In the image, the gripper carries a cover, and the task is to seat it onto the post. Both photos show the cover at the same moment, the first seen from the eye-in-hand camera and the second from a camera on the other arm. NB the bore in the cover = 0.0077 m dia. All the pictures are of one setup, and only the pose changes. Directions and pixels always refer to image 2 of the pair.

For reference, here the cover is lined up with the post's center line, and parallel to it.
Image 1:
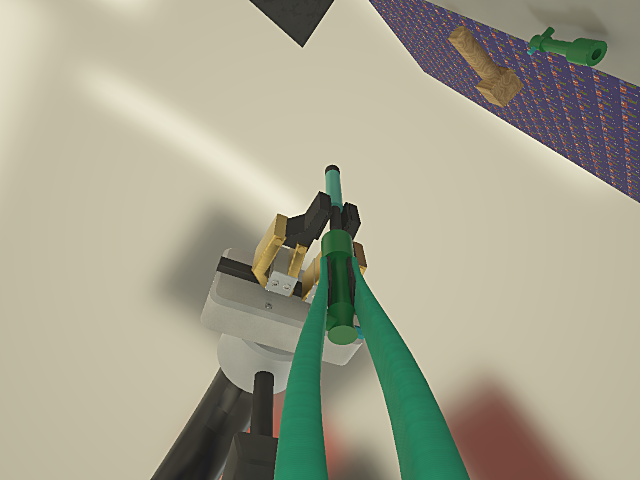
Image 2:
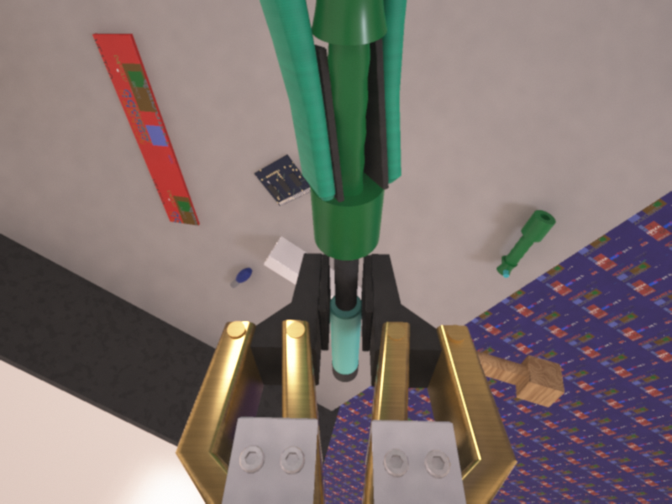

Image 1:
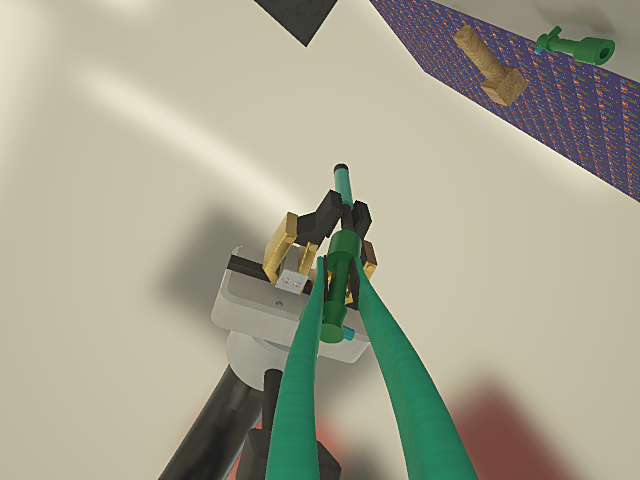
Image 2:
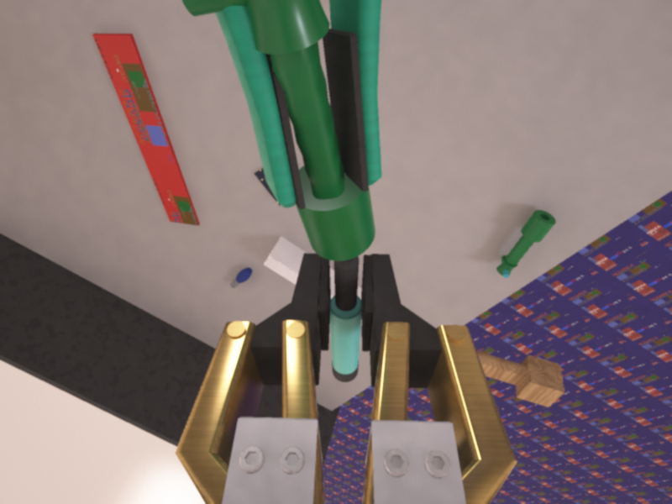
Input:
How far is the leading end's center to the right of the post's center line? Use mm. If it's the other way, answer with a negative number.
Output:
-1.2
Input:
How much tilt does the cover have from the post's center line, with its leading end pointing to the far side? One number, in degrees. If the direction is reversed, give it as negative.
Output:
4
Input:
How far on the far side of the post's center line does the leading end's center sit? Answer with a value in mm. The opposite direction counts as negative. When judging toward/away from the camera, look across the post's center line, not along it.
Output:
-1.2
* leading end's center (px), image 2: [342, 234]
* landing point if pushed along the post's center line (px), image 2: [342, 259]
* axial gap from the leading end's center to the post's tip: 10.8 mm

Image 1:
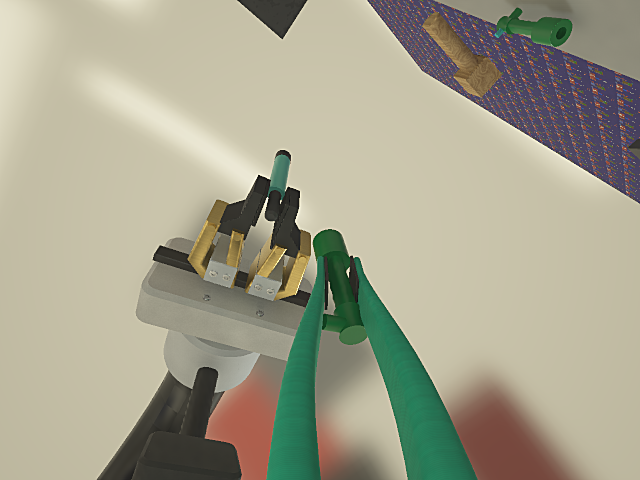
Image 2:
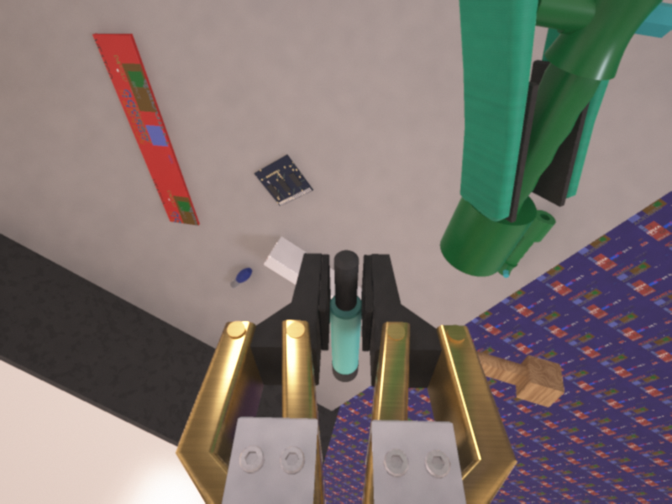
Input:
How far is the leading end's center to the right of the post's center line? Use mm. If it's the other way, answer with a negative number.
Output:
32.9
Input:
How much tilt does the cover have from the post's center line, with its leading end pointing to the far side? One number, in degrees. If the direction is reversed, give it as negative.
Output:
-5
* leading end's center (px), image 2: [470, 252]
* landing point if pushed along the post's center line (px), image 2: [468, 258]
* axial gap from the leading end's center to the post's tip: 2.6 mm

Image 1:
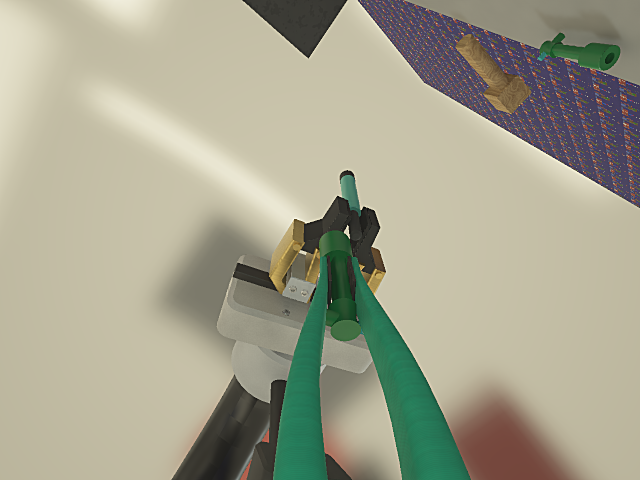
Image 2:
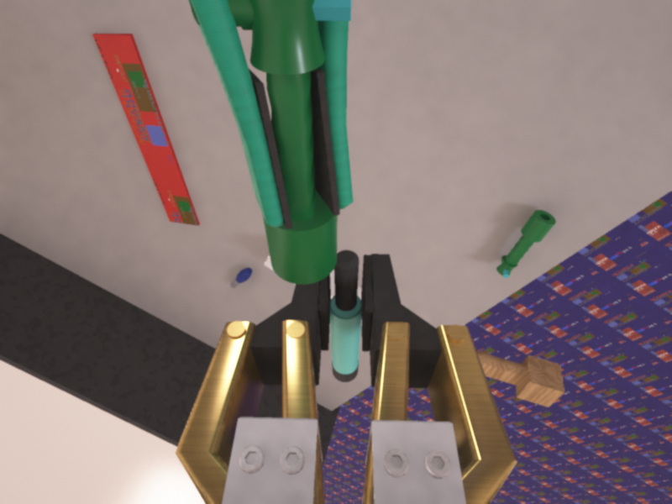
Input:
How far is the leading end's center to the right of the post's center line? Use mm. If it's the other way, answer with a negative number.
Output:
-11.5
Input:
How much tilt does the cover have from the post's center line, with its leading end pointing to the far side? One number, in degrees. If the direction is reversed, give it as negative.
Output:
-2
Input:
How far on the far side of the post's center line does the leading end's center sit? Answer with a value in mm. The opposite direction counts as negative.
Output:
-4.5
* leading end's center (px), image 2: [304, 258]
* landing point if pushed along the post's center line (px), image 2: [305, 271]
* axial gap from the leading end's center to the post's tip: 5.7 mm

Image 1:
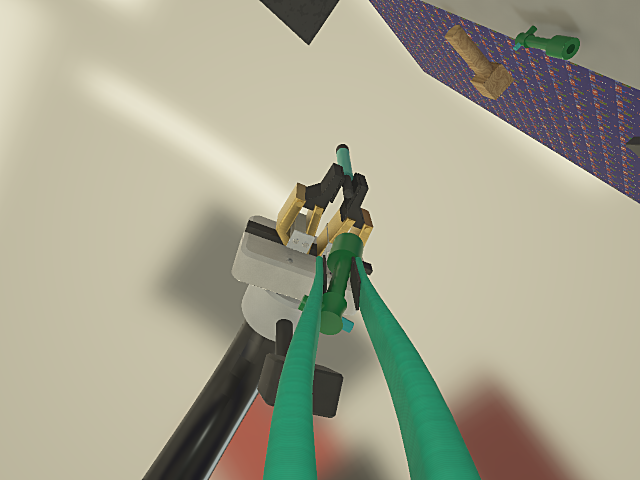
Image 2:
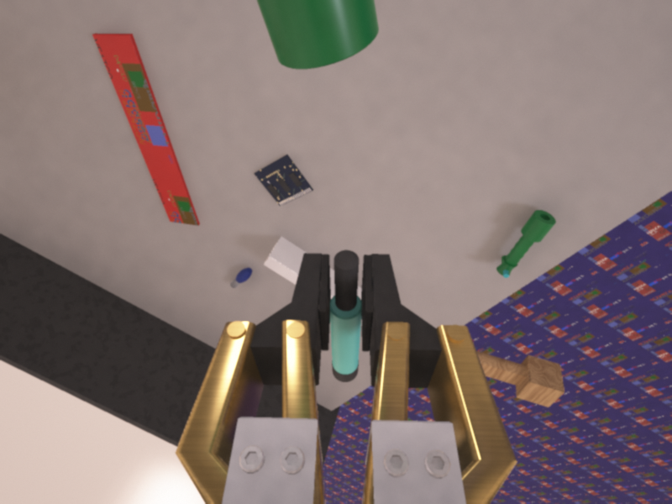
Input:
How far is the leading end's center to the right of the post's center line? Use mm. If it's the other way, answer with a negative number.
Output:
-3.6
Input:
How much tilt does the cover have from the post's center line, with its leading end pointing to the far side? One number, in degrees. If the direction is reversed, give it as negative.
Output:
-3
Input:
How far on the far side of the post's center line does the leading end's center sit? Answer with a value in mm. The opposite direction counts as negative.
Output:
-1.3
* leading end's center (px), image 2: [327, 44]
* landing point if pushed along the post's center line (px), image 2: [333, 260]
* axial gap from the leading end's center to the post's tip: 57.9 mm

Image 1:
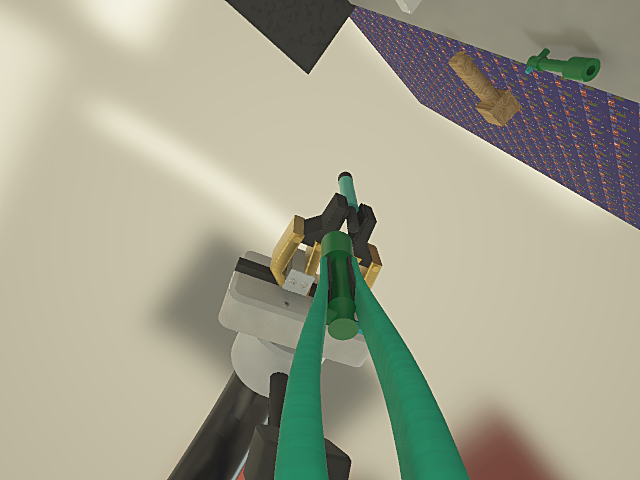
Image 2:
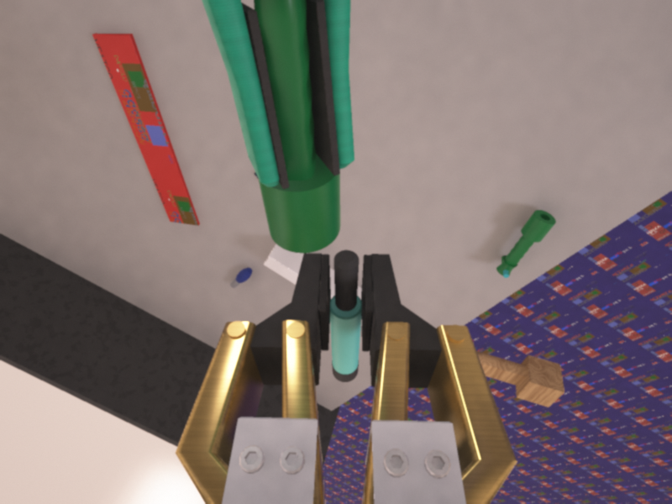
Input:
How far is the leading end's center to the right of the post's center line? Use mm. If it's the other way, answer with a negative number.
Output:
-10.4
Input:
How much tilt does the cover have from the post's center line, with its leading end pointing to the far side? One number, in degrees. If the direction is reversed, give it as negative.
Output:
0
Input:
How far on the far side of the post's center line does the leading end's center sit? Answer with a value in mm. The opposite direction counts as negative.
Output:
-3.3
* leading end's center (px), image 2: [305, 226]
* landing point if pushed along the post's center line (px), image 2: [309, 267]
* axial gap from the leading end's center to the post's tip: 16.6 mm
